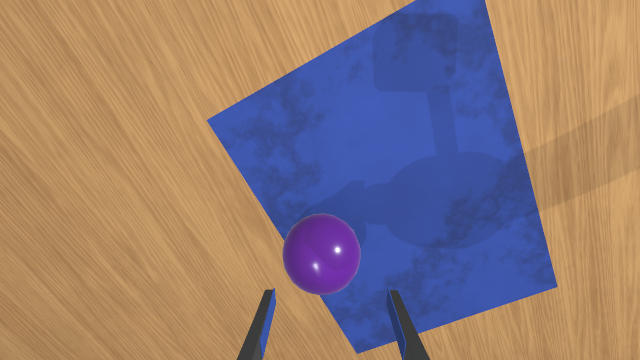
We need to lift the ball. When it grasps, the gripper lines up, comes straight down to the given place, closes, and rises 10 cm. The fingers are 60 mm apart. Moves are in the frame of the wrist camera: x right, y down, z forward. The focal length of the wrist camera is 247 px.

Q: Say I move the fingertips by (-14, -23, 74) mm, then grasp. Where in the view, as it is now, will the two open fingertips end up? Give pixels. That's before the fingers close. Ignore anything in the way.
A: (274, 226) and (346, 226)

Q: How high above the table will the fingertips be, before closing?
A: 36 mm

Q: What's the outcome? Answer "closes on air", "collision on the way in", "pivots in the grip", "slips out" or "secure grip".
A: collision on the way in

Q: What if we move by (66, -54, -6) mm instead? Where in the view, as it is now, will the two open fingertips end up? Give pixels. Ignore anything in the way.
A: (401, 196) and (519, 196)
